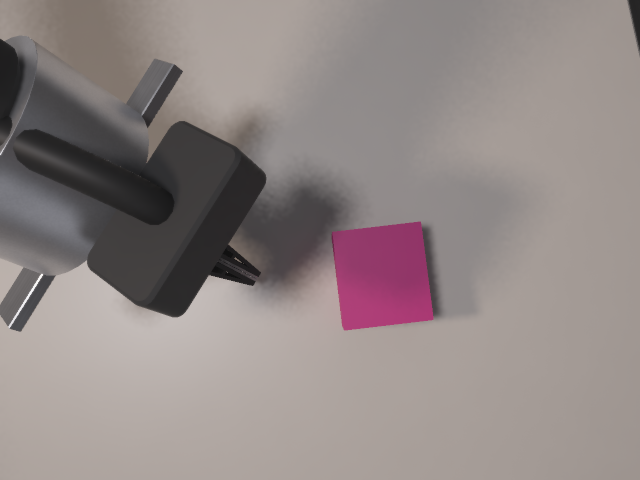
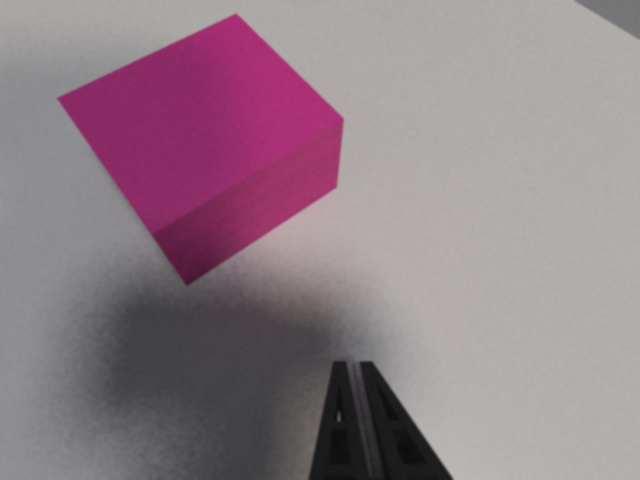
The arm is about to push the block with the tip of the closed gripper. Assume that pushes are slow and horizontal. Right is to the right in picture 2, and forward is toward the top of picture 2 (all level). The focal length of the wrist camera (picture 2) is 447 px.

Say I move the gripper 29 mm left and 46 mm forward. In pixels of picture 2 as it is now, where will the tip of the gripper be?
[241, 197]

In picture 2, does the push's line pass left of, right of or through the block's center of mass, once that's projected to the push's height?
Through it

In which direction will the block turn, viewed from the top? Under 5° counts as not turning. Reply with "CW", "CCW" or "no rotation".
no rotation

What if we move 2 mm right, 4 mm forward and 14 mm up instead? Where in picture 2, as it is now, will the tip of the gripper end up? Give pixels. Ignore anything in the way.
[369, 339]

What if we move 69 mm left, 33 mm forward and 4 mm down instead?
[86, 245]

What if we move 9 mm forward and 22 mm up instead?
[361, 299]
